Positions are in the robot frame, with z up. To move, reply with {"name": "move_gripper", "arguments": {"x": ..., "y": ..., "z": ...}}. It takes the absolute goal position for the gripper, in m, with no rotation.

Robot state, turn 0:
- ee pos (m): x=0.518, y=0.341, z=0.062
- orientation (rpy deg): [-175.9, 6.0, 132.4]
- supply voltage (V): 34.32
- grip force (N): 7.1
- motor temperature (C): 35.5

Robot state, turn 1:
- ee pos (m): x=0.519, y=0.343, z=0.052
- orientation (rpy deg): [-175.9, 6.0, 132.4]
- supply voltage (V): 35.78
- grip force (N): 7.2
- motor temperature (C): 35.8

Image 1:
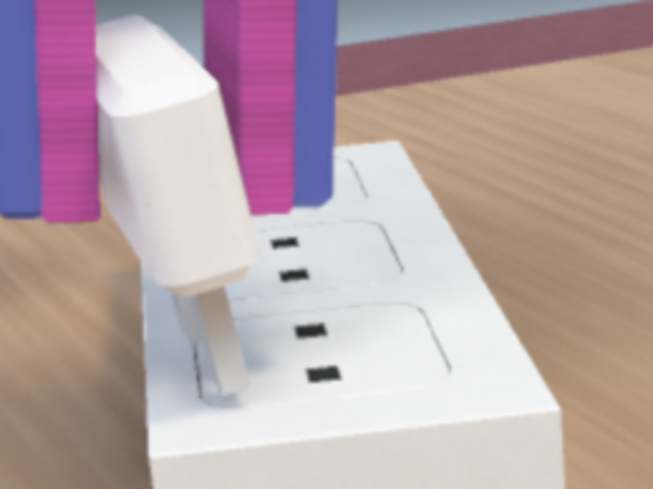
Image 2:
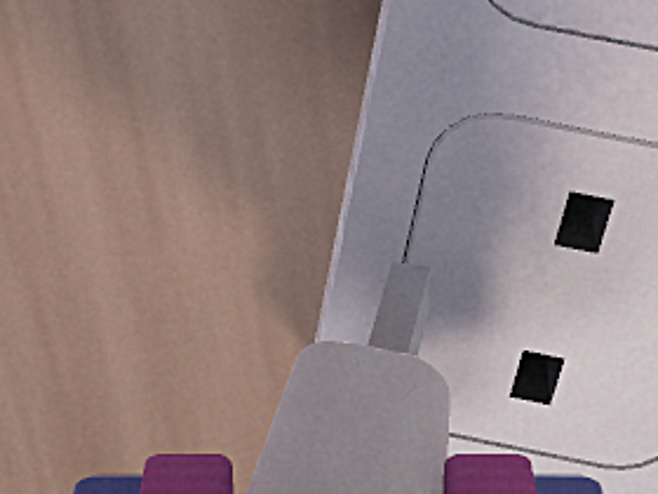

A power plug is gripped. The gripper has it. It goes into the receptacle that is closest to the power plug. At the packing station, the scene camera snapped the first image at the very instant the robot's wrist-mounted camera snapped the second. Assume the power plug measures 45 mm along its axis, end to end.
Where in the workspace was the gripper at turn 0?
x=0.518, y=0.341, z=0.062

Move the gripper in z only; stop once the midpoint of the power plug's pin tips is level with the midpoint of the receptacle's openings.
{"name": "move_gripper", "arguments": {"x": 0.519, "y": 0.343, "z": 0.049}}

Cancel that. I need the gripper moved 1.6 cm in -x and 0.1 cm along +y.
{"name": "move_gripper", "arguments": {"x": 0.503, "y": 0.344, "z": 0.052}}
